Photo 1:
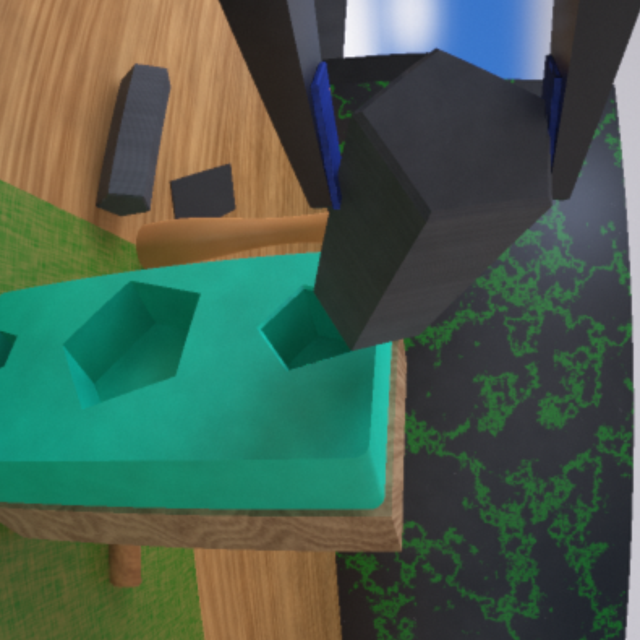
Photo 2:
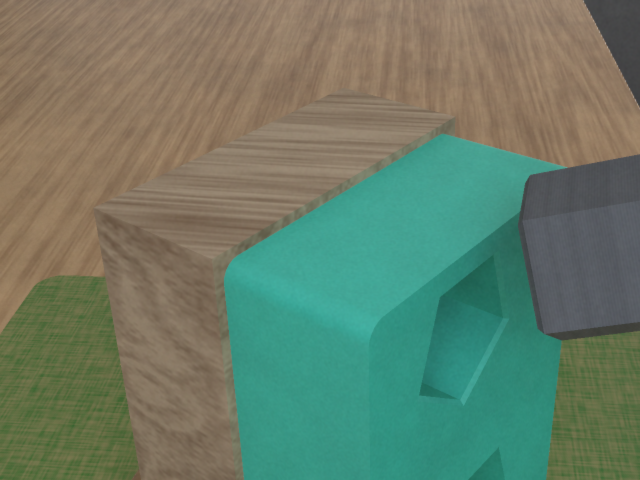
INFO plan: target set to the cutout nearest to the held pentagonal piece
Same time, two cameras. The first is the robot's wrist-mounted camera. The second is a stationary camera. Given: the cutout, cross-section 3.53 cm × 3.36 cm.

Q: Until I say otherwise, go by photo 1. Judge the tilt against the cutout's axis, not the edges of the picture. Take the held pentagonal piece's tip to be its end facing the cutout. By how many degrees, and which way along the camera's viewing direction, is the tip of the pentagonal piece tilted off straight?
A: 29° away from the camera
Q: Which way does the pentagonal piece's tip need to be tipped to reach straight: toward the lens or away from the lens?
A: Toward the lens, by 29°.
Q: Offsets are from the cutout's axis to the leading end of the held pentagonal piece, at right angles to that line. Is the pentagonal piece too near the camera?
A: Yes
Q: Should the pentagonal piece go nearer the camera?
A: No
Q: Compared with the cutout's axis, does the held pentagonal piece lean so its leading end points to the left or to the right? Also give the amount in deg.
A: Left, 9 degrees
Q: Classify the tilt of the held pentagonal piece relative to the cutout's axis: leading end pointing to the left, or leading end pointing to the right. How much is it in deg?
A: Left, 9 degrees
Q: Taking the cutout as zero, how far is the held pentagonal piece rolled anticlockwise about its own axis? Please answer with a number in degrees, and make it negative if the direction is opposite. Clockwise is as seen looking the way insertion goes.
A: 1
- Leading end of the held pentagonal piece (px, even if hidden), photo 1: (372, 297)
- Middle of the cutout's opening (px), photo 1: (312, 324)
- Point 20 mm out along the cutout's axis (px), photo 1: (299, 282)
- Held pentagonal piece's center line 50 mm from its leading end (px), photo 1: (407, 233)
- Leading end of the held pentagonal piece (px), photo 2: (536, 264)
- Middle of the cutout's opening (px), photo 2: (467, 335)
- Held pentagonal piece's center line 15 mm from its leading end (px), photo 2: (614, 252)
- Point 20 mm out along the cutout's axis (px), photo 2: (550, 369)
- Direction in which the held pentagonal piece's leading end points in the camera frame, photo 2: [-0.92, 0.16, 0.36]
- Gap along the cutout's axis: 13.7 mm
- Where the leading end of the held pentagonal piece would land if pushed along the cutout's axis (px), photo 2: (477, 243)
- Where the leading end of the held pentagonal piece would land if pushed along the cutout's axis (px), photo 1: (377, 326)
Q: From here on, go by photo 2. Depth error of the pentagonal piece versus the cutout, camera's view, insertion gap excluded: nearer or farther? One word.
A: nearer
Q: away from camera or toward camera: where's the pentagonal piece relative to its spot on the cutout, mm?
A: toward camera, 11.3 mm
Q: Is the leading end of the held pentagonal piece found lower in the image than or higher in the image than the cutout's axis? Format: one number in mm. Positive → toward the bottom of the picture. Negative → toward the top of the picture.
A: -18.9
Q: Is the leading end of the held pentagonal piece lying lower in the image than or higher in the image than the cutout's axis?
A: Higher
